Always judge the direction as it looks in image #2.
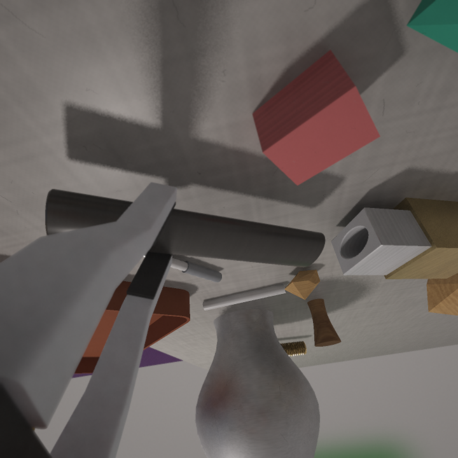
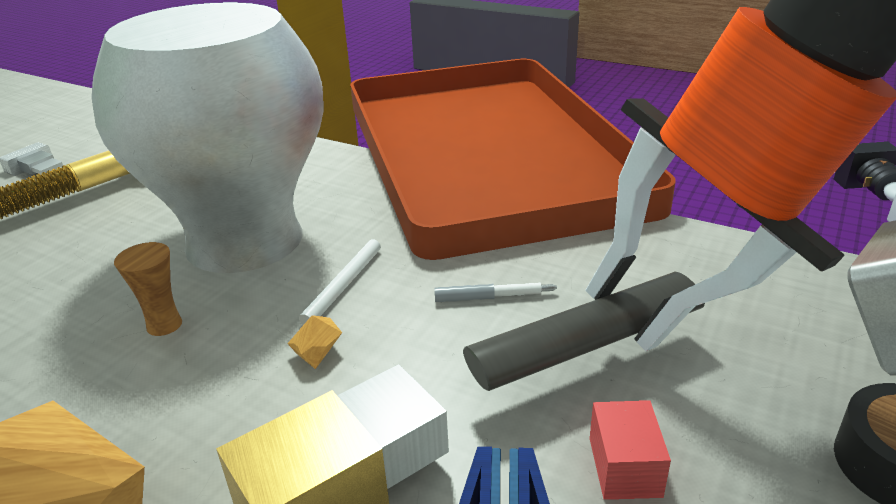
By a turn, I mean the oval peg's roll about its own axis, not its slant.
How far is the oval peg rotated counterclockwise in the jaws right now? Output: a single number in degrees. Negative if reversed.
+11

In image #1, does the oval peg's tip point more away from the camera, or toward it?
away
